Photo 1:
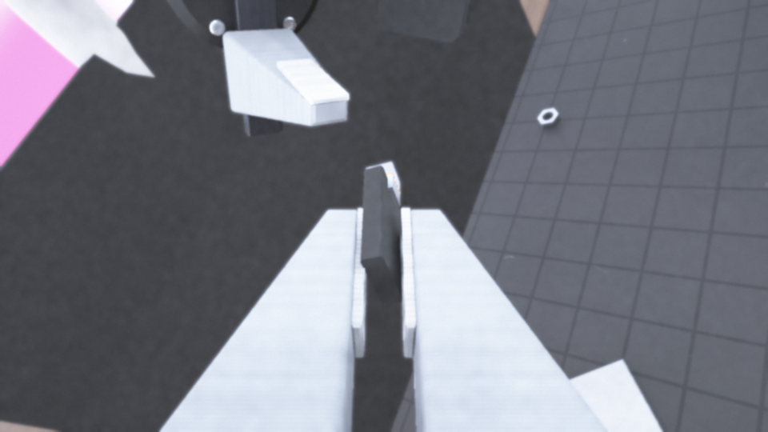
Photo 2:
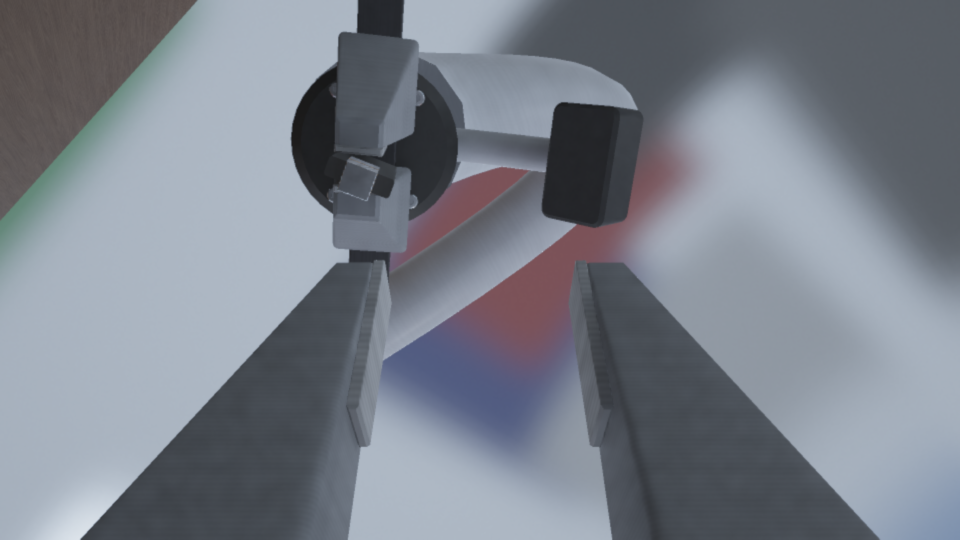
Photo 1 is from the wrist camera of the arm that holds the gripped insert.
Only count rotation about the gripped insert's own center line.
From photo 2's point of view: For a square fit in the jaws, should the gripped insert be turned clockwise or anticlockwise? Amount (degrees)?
17 degrees anticlockwise
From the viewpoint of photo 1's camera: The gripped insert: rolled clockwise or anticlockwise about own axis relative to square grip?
Anticlockwise
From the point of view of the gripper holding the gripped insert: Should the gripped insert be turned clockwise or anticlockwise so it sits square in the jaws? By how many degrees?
17 degrees clockwise
